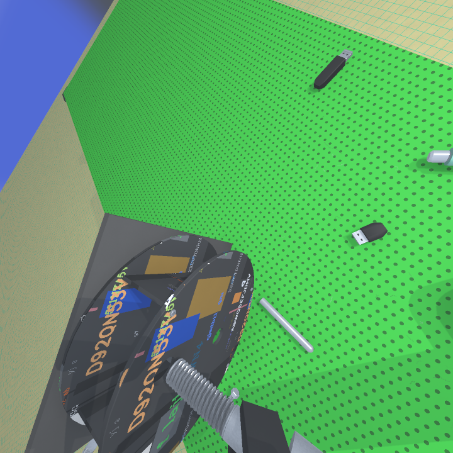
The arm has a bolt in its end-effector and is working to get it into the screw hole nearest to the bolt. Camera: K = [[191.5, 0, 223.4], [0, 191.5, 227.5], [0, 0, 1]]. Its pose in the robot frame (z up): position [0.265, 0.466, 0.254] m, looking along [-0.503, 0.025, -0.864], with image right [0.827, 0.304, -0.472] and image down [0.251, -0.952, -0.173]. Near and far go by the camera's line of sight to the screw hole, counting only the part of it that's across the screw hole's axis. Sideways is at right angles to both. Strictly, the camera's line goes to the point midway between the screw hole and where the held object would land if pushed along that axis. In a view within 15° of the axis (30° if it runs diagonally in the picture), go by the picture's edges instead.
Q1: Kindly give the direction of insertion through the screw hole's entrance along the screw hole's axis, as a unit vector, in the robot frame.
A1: [-1.00, 0.00, 0.00]
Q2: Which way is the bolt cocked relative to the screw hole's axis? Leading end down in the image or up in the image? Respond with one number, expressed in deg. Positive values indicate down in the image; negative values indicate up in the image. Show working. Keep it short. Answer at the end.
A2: Leading end at (174, 370)
30 mm back along its center line: (210, 403)
If it were straight, that would be at (211, 402)
The difference has a component of 0.7 px down in the image
At about 2.21 px/mm, that's 0.7 / 2.21 = 0.3 mm
Its back end leans asin(0.3 / 30) = 1° that way, so its leading end points up in the image
=> -1
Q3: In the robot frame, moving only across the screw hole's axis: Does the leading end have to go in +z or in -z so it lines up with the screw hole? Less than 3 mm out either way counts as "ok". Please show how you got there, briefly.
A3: Move down in the image ≈ 3.9 mm, along [0.00, -0.75, 0.67]
Move away from the camera ≈ -2.2 mm, along [0.00, -0.67, -0.75]
z: 3.9 × 0.67 + -2.2 × -0.75 = 4.3 mm
=> +z
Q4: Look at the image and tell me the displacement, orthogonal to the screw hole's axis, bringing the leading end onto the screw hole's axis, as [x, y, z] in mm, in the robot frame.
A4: [0.0, -1.4, 4.2]
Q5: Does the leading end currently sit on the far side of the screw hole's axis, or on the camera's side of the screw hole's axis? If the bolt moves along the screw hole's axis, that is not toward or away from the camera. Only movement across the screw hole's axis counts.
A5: Far side
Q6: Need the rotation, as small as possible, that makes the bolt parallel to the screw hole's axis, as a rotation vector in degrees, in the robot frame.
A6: [0, 0, 1]
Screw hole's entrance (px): (164, 370)
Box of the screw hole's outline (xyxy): [153, 356, 174, 385]
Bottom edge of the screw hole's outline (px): (154, 385)
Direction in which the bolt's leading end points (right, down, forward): [-0.82, -0.26, 0.50]
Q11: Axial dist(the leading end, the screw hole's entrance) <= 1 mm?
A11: No
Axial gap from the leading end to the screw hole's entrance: 4.6 mm
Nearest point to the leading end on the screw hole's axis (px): (169, 375)
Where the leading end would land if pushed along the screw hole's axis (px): (170, 365)
